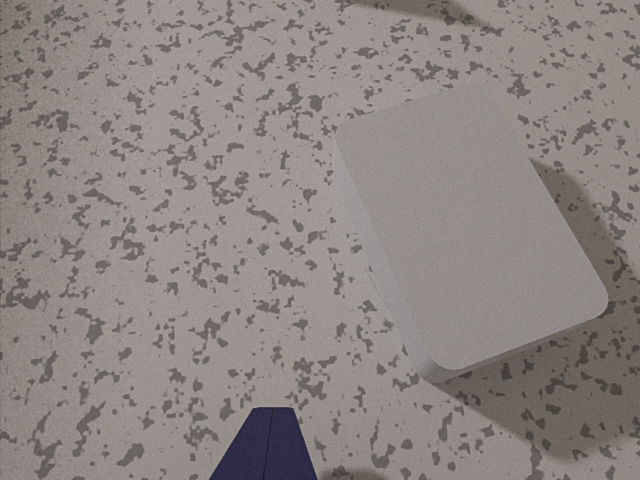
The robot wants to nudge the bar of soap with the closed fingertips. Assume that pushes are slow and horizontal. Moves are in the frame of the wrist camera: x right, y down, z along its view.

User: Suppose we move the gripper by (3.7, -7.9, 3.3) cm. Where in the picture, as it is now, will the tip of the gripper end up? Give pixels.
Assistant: (397, 139)

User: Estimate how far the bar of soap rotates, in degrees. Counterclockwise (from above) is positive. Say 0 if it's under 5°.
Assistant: -24
